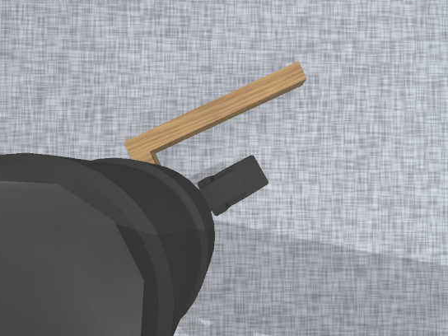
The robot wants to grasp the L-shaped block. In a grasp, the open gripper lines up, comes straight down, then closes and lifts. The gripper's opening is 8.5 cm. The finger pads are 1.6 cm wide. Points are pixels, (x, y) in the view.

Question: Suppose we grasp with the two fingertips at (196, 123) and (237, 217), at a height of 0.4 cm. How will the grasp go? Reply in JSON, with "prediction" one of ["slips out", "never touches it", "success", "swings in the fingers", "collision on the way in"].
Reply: {"prediction": "collision on the way in"}
